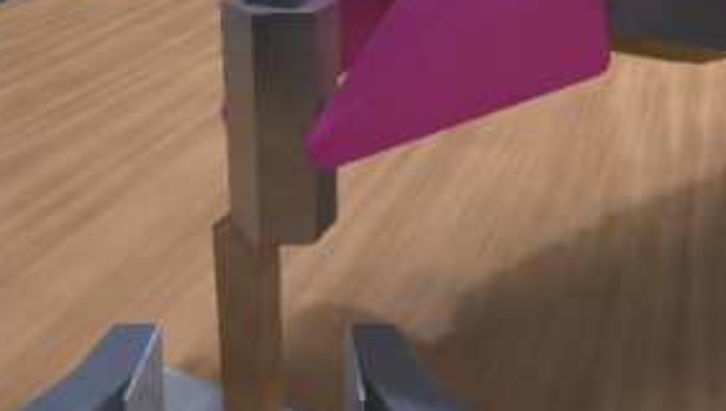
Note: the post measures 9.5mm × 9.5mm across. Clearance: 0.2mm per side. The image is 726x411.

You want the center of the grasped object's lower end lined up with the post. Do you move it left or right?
Left
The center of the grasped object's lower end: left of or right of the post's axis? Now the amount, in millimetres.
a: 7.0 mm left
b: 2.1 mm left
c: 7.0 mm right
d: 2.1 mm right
c
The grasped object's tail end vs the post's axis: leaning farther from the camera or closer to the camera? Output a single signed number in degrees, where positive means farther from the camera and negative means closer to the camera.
0
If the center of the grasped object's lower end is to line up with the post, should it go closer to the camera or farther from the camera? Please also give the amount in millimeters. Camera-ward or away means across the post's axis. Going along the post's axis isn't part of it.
1.6 mm farther
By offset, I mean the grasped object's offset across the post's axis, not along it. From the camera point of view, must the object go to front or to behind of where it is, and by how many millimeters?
To behind, 1.6 mm
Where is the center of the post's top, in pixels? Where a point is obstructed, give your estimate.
(246, 221)
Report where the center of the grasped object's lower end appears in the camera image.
(284, 223)
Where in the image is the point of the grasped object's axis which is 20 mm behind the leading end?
(282, 121)
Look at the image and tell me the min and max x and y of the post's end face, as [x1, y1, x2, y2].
[210, 205, 280, 238]
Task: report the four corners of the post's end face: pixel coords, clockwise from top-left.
(210, 226), (237, 205), (280, 215), (255, 238)
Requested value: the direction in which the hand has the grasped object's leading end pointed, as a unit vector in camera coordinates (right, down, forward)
[0.01, 0.89, 0.46]
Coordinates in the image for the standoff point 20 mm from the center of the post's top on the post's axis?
(241, 120)
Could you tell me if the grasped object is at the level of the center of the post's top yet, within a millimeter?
Yes
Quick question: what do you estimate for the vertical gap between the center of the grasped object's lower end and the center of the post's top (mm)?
0.1
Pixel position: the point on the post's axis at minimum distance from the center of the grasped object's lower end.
(245, 220)
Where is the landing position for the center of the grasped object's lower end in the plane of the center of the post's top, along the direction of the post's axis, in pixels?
(284, 224)
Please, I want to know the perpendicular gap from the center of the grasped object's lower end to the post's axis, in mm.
7.2
